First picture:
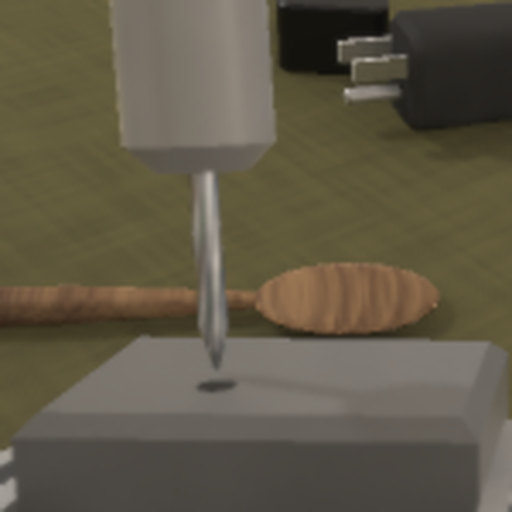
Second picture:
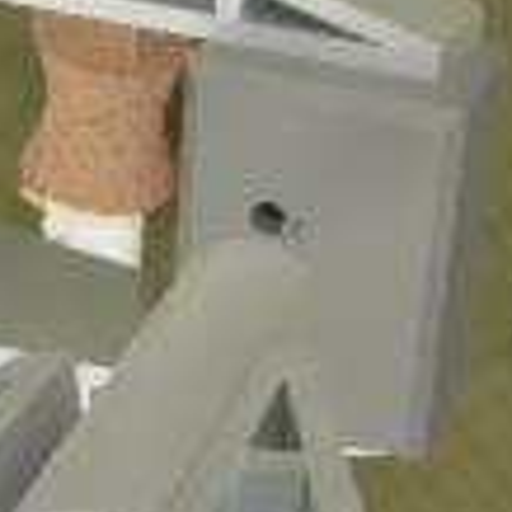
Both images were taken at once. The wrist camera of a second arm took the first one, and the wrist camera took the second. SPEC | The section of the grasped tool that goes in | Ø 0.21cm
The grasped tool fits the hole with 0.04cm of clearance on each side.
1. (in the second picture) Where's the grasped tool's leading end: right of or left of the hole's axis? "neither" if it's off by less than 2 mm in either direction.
right
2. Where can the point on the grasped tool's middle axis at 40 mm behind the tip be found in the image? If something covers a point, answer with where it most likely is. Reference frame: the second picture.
(156, 471)
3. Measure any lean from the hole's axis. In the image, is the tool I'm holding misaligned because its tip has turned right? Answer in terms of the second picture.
No
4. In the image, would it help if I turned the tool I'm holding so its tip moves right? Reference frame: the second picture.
Yes
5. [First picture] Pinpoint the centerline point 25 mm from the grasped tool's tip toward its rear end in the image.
(192, 39)
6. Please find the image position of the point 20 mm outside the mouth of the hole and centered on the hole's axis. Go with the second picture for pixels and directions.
(178, 332)
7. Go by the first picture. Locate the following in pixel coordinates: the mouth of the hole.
(216, 385)
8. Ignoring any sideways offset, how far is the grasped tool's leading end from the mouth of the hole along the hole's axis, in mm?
0.3 mm
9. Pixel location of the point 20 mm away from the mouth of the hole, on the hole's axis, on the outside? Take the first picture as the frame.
(201, 117)
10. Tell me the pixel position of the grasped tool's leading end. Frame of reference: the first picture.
(216, 369)
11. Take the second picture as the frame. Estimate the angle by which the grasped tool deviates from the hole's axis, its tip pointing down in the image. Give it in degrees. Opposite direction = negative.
+2
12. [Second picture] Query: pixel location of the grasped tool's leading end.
(303, 218)
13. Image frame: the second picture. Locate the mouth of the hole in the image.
(267, 219)
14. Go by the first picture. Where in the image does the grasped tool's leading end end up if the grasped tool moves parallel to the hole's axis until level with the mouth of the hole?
(217, 373)
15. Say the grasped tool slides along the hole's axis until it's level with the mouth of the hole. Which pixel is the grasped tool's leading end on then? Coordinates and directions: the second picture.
(304, 216)
